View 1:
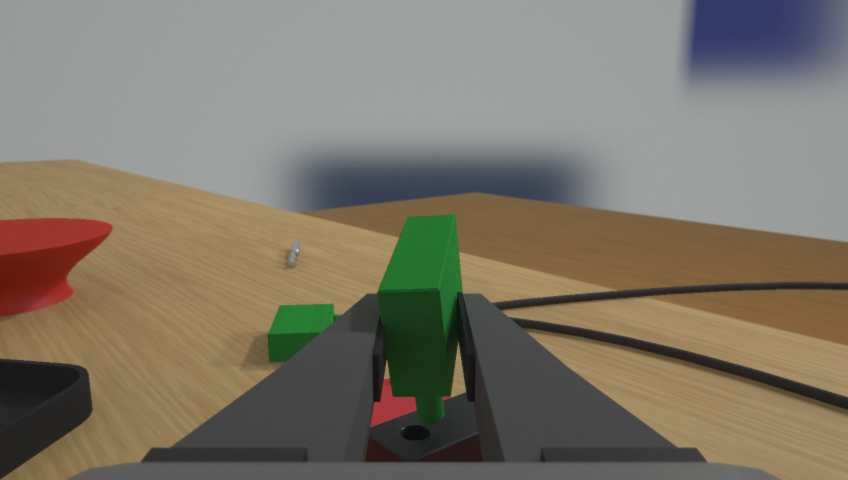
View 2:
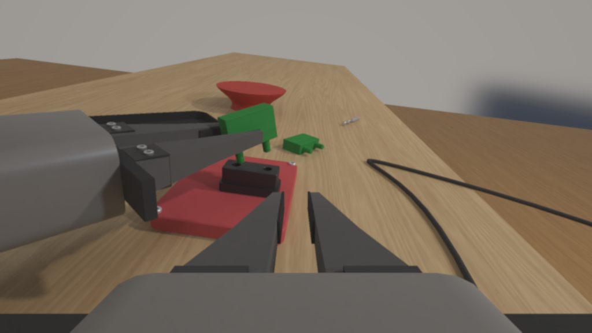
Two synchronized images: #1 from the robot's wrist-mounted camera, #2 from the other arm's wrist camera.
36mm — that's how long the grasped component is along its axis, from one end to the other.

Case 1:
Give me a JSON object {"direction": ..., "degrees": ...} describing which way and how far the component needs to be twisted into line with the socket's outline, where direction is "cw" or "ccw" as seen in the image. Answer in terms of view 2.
{"direction": "cw", "degrees": 44}
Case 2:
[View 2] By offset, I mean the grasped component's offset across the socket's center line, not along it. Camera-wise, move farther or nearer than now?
Nearer
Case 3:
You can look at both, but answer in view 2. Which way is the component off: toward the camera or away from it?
Away from the camera, 6.8 mm.
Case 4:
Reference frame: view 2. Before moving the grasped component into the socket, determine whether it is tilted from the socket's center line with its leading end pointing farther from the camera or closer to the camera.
Farther
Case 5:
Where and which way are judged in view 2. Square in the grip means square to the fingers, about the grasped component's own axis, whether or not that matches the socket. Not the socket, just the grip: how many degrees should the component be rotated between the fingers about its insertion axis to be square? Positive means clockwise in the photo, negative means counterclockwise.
-7°
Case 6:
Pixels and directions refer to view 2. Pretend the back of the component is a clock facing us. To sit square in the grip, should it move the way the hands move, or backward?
It should move backward, 7°.
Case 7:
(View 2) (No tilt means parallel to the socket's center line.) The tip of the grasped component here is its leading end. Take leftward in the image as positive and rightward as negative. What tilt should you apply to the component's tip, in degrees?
13°
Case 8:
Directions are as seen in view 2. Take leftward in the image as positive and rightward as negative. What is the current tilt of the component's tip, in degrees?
-13°
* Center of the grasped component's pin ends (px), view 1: (436,384)
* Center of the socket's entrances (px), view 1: (455,416)
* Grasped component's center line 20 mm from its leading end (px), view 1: (428,312)
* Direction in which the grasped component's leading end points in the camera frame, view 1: [0.10, 0.91, 0.39]
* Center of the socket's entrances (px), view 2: (251,166)
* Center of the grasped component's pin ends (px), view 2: (254,156)
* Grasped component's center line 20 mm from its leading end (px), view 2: (249,132)
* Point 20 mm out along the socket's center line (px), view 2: (253,141)
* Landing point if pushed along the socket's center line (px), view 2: (253,163)
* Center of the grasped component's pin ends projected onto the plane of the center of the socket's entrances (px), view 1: (436,405)
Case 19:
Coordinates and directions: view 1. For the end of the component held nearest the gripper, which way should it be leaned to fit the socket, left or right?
right
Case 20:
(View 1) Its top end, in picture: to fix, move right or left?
right
